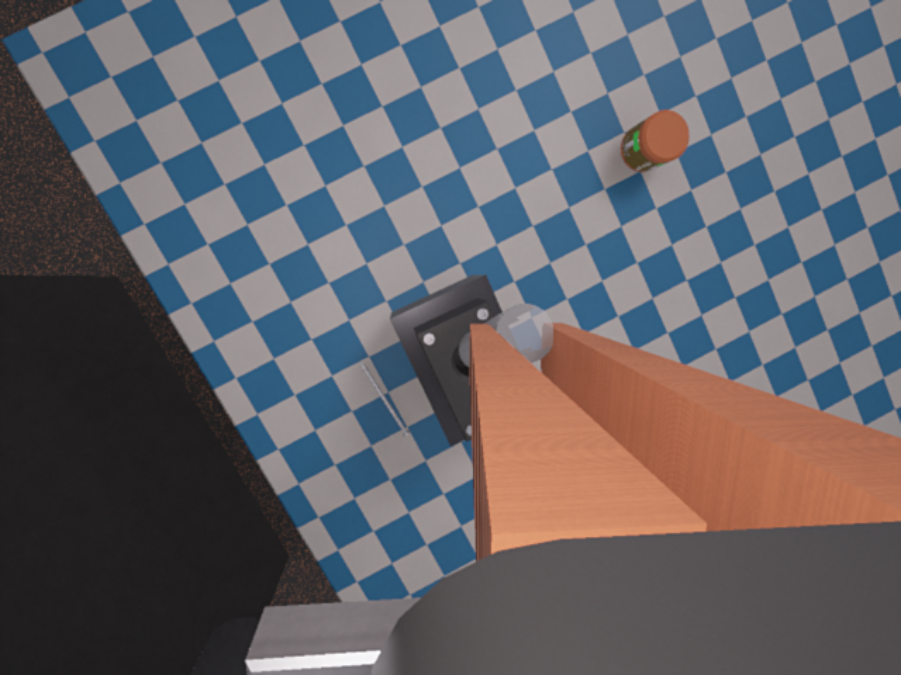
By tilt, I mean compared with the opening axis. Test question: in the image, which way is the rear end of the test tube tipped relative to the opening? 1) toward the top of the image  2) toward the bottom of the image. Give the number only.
1

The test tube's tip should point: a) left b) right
b

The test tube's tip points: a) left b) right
a

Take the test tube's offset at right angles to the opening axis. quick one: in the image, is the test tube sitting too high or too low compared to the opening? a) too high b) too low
a

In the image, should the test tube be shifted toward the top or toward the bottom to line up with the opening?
Toward the bottom

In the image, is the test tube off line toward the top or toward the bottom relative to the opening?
Toward the top

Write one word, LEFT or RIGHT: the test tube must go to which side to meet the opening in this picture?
RIGHT

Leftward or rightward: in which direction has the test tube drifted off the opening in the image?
Leftward

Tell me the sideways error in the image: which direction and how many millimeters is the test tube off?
Left, 4.0 mm
